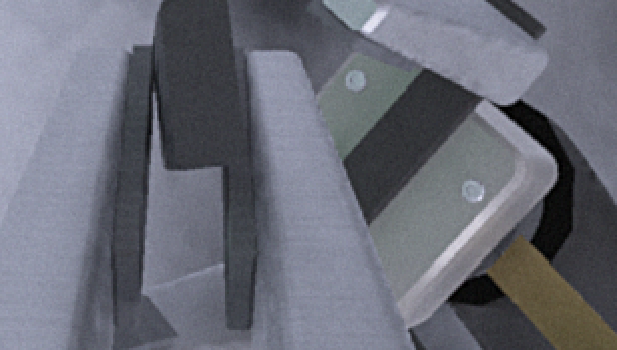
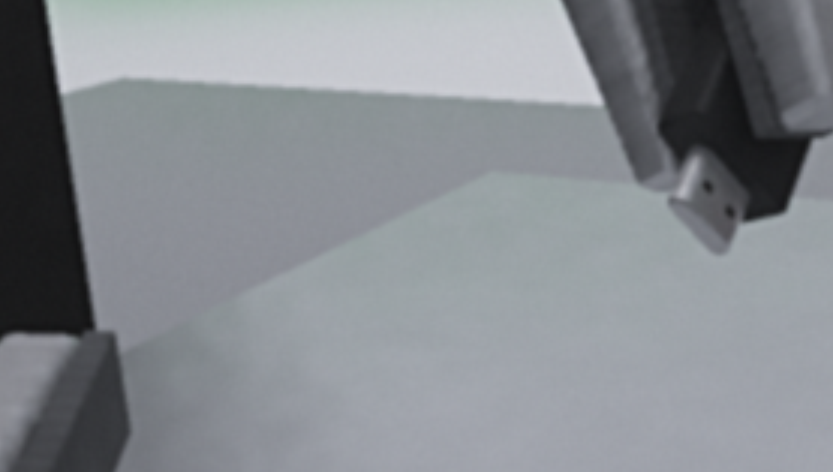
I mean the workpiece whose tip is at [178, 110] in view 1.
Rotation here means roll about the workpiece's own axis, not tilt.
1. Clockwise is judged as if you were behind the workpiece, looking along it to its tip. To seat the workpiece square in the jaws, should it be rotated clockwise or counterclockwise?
clockwise
